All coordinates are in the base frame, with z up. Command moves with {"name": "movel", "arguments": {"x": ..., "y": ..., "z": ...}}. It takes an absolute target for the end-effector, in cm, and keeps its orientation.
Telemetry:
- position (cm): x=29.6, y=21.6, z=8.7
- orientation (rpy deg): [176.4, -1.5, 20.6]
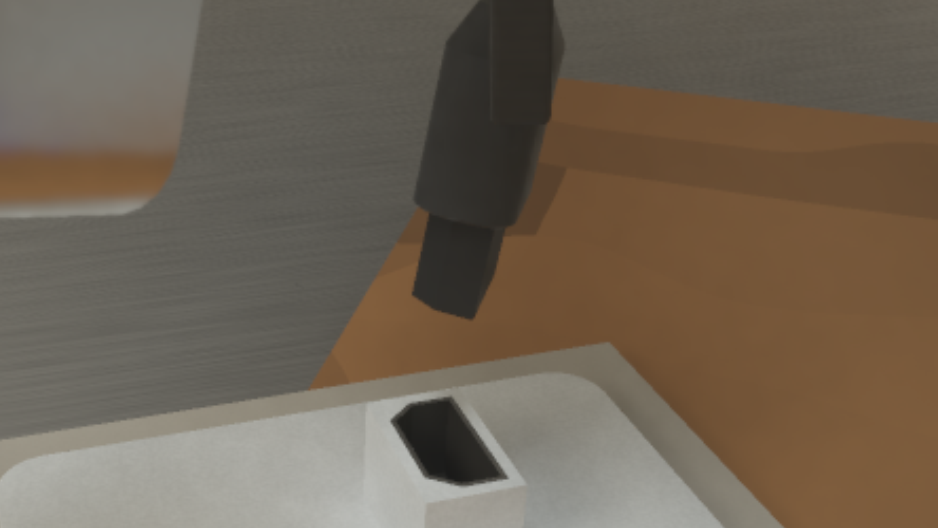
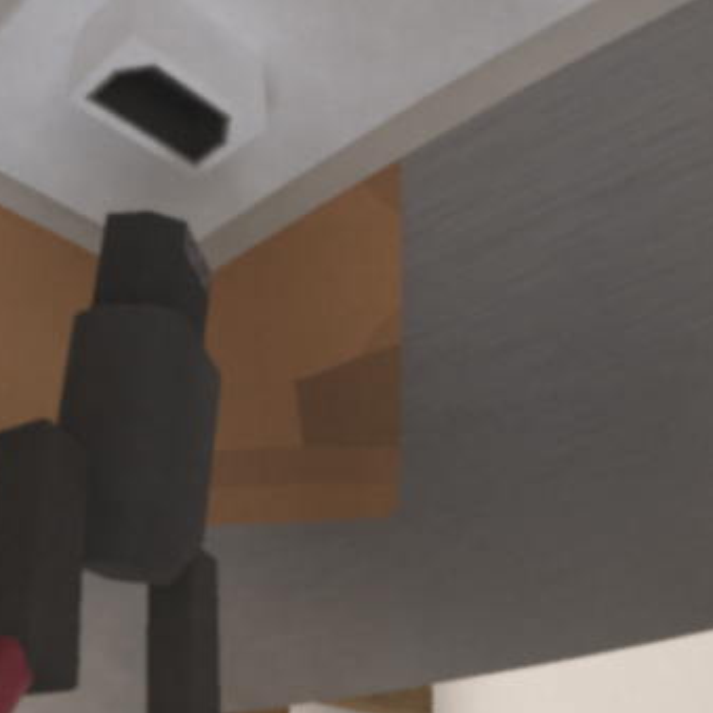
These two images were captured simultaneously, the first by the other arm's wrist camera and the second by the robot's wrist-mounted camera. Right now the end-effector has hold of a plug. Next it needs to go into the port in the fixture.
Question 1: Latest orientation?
[176.4, -1.5, 20.6]
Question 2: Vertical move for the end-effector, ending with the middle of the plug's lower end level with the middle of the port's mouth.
{"name": "movel", "arguments": {"x": 29.6, "y": 21.6, "z": 6.1}}
